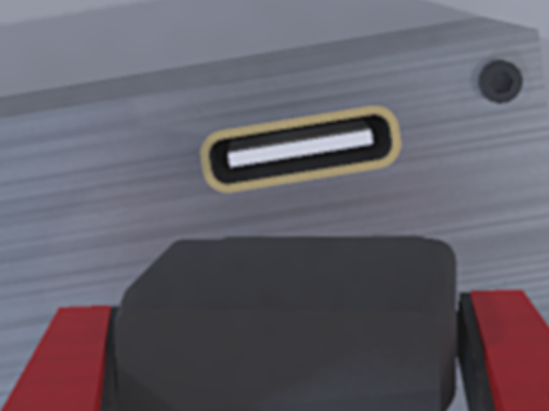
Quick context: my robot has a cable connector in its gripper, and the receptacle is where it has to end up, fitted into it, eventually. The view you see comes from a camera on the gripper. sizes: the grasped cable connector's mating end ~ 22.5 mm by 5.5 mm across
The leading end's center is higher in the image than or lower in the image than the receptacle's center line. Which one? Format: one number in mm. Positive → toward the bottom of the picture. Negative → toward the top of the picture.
6.7

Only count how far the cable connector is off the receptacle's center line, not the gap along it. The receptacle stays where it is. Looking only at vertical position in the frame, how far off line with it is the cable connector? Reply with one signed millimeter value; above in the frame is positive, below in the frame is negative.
-6.7 mm

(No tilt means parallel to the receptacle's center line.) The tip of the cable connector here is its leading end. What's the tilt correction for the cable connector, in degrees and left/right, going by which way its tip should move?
10° left

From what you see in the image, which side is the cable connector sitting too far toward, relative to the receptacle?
The right

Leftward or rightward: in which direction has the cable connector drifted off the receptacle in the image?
Rightward

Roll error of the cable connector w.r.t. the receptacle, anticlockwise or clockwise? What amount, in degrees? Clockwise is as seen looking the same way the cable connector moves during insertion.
Clockwise, 7 degrees

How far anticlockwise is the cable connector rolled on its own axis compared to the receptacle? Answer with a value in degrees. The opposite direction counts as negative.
-7
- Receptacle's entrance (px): x=300, y=149
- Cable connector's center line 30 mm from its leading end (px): x=279, y=361
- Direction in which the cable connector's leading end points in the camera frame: [0.17, -0.22, 0.96]
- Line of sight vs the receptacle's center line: 9 degrees
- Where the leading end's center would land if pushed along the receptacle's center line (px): x=310, y=201
